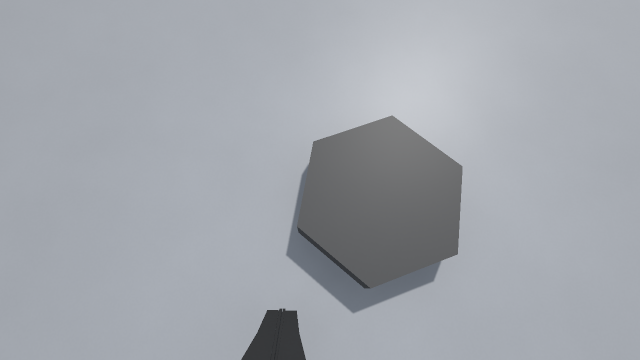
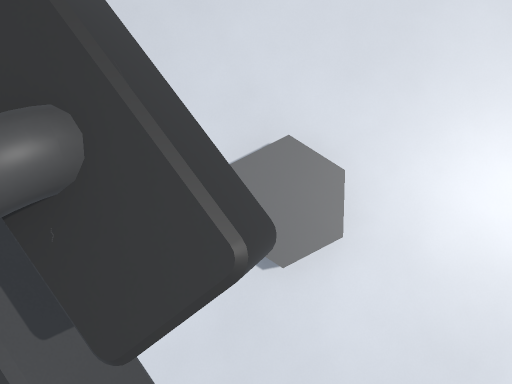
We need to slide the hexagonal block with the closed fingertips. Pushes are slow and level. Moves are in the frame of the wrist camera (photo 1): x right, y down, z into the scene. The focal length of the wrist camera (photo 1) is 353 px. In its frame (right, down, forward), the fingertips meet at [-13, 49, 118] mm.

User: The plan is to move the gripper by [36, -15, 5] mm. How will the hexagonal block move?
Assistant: It slides, and turns counterclockwise by about 20° (seen from above).
